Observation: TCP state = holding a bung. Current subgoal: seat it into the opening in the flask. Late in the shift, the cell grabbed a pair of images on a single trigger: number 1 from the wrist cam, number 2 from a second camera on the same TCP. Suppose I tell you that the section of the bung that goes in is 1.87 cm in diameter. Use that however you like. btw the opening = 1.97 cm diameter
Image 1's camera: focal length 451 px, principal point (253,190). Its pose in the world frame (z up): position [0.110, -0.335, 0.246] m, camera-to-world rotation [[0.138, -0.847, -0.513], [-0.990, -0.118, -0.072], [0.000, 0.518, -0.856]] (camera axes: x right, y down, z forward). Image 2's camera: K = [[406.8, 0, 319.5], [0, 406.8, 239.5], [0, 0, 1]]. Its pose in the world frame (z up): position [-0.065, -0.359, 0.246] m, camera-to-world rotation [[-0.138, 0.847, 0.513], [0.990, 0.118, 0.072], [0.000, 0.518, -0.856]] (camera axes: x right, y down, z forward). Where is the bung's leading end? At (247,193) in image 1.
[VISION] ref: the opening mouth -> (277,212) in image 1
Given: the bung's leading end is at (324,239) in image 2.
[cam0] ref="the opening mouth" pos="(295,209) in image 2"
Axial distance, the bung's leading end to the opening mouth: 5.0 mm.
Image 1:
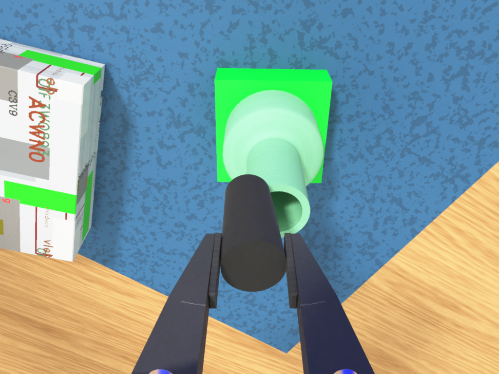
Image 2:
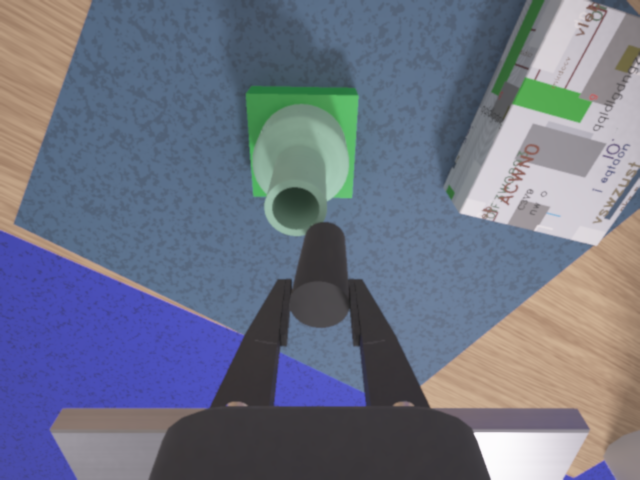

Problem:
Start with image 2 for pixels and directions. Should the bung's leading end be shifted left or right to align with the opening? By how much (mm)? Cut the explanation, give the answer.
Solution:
left, 12.5 mm
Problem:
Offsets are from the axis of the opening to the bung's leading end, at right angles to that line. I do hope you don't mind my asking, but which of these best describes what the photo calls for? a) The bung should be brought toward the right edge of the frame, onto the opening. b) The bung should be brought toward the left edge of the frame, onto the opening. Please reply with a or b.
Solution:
b
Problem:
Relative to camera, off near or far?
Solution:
Far
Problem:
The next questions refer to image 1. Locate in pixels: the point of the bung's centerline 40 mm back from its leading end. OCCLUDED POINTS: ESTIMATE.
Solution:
(253,263)
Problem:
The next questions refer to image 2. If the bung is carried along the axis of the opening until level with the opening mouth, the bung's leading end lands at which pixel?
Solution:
(324,233)
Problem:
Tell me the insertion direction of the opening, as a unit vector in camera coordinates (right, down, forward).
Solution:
[0.00, -0.52, 0.86]
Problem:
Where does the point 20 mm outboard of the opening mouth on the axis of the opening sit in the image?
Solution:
(293,233)
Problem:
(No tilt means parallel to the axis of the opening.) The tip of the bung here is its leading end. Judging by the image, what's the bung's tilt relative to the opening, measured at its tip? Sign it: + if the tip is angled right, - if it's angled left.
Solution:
3°
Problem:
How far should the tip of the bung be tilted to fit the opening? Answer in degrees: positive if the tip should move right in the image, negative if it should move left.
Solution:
-3°
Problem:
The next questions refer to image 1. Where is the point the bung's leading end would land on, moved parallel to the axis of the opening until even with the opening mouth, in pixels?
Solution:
(247,187)
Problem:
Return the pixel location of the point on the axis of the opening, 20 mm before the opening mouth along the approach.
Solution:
(280,243)
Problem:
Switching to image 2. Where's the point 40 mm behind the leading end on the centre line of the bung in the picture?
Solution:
(319,301)
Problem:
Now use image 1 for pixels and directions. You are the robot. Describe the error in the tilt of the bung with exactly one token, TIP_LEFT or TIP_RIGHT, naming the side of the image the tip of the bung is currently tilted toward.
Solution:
TIP_LEFT
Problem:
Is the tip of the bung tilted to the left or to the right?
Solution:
The tip is tilted to the left.
